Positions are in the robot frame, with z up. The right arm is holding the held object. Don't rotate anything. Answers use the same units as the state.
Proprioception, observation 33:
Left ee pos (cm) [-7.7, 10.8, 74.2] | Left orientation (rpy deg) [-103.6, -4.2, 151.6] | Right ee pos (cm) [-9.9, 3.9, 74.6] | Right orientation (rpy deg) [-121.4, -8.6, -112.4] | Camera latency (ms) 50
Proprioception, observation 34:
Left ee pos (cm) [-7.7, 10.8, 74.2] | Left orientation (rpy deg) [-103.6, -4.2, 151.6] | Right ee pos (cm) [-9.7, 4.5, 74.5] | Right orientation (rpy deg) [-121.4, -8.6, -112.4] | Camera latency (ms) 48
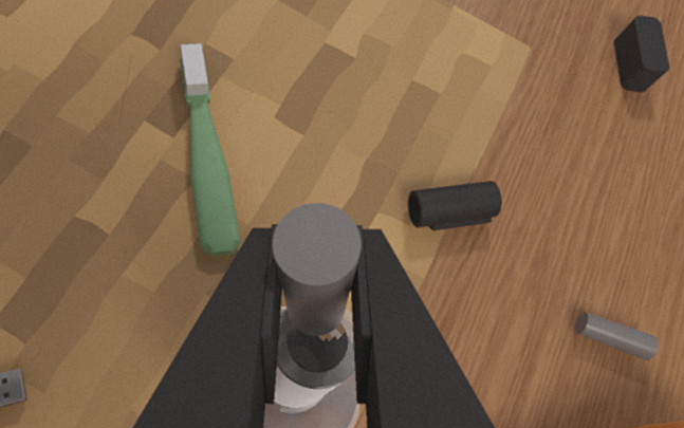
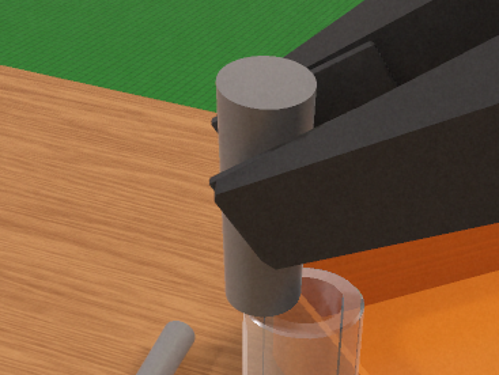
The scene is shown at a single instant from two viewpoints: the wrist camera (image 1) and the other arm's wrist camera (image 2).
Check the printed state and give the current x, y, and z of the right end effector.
[-9.7, 4.5, 74.5]
